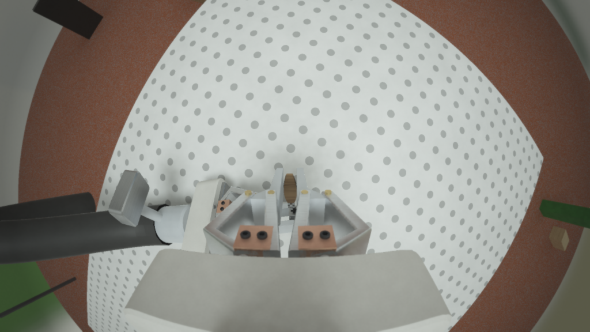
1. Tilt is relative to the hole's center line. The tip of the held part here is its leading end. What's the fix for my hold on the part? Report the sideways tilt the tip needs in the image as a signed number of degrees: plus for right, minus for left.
8°
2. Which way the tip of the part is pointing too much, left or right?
It points too much to the left.
